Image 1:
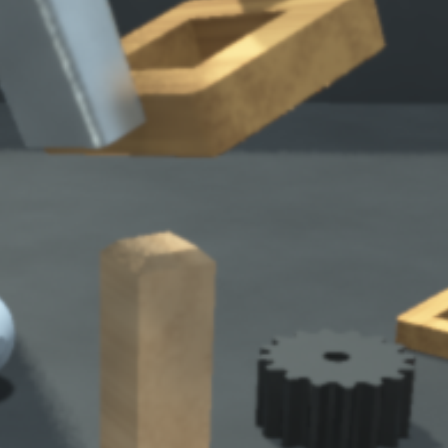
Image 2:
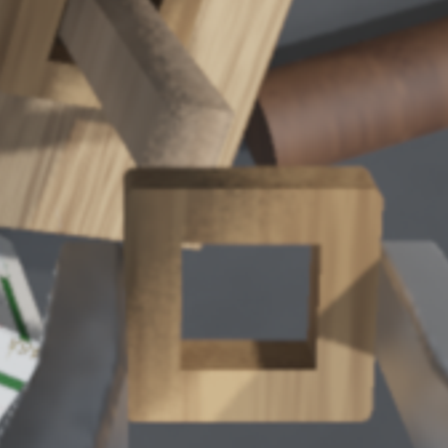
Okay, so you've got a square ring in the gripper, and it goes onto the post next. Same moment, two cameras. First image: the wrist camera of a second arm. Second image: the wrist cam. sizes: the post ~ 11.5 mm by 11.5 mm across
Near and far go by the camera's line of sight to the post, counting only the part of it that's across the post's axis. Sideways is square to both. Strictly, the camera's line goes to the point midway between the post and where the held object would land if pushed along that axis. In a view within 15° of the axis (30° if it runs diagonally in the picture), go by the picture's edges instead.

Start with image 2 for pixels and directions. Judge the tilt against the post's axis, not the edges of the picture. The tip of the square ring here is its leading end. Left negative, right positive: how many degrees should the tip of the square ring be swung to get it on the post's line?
-8°
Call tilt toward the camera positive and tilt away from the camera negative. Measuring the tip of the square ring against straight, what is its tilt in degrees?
-16°
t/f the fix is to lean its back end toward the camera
false
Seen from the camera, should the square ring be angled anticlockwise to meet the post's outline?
No
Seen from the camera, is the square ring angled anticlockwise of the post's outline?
Yes
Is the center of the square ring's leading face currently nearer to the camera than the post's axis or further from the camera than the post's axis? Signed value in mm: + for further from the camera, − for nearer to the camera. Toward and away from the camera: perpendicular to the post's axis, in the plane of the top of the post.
7.5
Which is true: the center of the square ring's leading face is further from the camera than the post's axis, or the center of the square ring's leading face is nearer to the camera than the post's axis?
Further
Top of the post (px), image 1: (157, 243)
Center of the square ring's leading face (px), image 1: (210, 101)
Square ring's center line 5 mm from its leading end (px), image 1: (198, 64)
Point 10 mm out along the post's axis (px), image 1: (158, 172)
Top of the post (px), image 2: (191, 148)
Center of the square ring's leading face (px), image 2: (243, 279)
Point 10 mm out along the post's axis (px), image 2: (215, 184)
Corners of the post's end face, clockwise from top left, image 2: (174, 120), (224, 127), (207, 175), (157, 169)
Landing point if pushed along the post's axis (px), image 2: (192, 198)
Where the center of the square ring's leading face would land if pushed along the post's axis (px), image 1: (205, 256)
